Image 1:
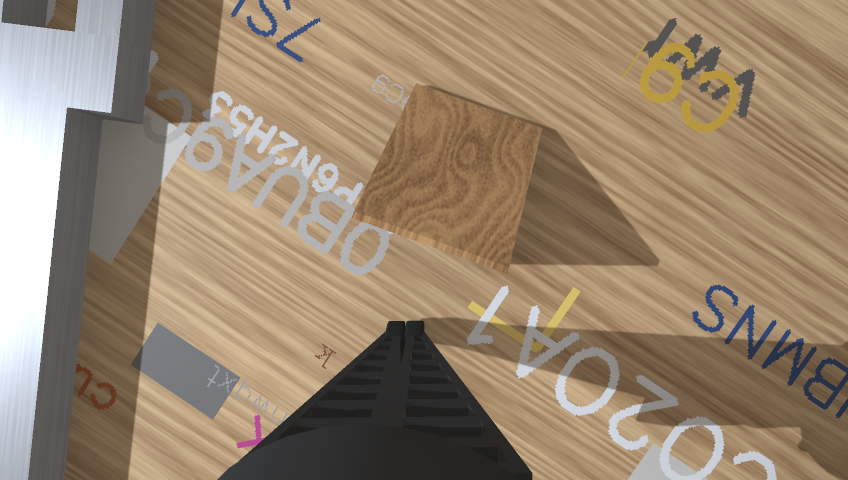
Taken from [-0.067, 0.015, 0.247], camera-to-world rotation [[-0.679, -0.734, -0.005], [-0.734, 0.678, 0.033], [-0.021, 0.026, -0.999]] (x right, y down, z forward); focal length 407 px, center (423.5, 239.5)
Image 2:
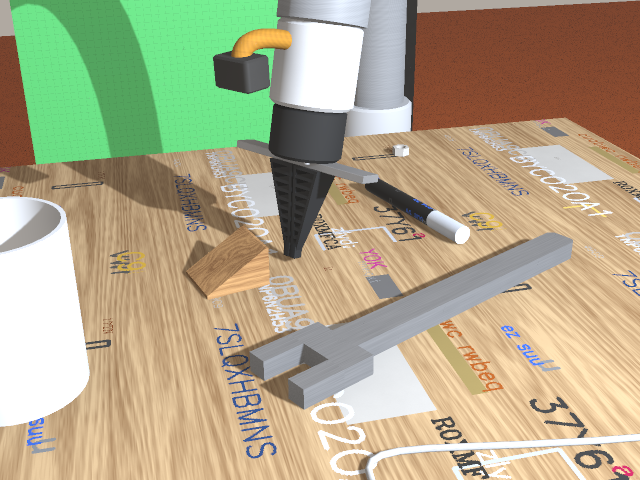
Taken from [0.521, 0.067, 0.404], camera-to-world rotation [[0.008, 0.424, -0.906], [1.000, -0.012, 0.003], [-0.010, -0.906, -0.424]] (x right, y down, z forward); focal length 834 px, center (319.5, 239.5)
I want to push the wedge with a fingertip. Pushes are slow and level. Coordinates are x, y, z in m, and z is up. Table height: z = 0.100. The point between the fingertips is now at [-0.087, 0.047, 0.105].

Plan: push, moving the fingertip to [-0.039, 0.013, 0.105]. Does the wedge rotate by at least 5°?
Yes

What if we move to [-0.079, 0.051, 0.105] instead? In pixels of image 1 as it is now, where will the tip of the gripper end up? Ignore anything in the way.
[382, 322]
